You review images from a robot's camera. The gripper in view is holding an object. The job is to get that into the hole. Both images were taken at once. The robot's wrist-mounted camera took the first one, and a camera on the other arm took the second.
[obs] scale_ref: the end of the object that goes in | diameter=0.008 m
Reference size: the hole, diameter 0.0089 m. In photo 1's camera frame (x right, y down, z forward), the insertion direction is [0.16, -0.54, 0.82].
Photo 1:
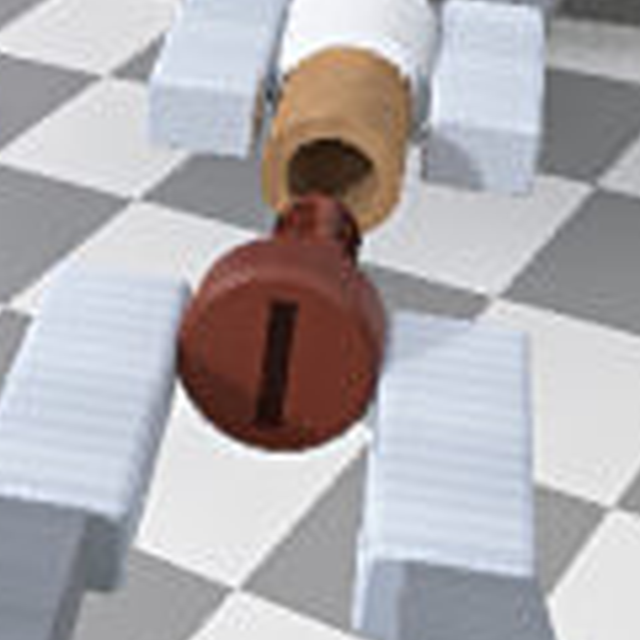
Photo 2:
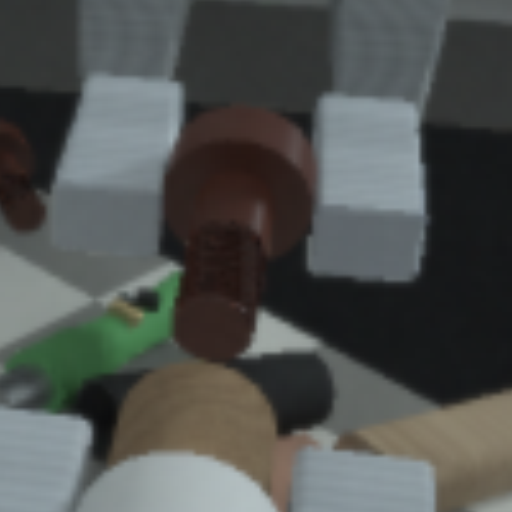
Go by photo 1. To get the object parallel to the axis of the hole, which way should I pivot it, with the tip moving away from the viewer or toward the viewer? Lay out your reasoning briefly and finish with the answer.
If it were straight, the object would be seen about 33° from end-on
It's seen about 22° from end-on
Its tail end leans 33 - 22 = 11° toward the viewer, so its tip points away from the viewer
Final answer: toward
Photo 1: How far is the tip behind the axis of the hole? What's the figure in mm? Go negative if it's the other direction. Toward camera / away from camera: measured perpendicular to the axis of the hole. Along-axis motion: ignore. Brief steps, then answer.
Photo 1: tip at [317, 236], hole at [330, 179]
Photo 2: tip at [211, 331], hole at [197, 429]
Let g be the gap along the axis, d the offset away from photo 1's camera, and s the offset to the right in photo 1
s ≈ -0.1 mm
In photo 1 it looks 5.0 mm out along the axis: 0.51 g + 0.86 d = 5.0
In photo 2 it looks 9.0 mm out along the axis: 0.54 g - 0.83 d - 0.1 s = 9.0
Solving: g = 13.4 mm, d = -2.1 mm
Final answer: -2.1
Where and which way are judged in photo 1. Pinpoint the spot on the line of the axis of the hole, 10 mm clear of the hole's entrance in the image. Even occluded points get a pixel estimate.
[319, 235]
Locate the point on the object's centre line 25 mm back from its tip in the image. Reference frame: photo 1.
[278, 355]
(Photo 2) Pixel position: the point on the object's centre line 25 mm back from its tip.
[241, 174]
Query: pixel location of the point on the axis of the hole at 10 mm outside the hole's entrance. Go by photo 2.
[206, 370]
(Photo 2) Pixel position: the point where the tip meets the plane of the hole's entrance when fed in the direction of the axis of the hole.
[198, 408]
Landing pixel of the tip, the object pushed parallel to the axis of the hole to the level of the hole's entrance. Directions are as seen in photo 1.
[333, 160]
